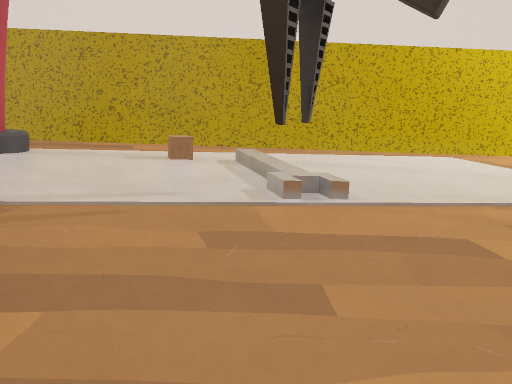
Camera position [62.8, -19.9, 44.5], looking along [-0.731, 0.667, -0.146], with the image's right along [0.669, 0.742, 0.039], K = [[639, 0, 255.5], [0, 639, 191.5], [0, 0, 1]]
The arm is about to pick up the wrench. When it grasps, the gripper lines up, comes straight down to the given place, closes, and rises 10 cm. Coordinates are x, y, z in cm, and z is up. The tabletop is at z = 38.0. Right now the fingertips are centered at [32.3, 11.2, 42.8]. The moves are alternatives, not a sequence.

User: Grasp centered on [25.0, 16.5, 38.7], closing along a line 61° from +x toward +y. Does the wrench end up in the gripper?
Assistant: Yes

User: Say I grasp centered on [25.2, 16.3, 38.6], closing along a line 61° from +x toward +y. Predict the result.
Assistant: It's held firmly, and lifts cleanly.

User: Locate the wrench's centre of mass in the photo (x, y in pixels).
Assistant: [275, 170]

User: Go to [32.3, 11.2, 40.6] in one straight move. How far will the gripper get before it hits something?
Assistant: All the way

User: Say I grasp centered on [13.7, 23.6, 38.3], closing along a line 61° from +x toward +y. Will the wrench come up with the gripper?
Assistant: No.

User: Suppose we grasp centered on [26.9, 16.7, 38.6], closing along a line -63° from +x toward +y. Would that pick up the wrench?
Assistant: No.

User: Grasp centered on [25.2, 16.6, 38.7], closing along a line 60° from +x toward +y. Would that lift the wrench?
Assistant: Yes.

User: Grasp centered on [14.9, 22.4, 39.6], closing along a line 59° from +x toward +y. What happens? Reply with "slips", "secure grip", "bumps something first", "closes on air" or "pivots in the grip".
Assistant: closes on air

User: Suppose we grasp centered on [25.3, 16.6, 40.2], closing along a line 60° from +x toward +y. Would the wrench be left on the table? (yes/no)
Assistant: yes

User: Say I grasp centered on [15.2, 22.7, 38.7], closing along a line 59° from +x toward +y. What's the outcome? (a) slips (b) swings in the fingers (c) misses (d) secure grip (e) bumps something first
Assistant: b

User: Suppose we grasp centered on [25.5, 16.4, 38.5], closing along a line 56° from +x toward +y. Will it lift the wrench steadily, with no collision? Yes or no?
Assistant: Yes

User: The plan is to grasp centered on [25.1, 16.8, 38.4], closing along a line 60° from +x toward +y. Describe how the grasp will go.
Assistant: It's held firmly, and lifts cleanly.

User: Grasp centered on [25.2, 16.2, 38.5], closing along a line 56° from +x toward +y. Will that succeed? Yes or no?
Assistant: Yes
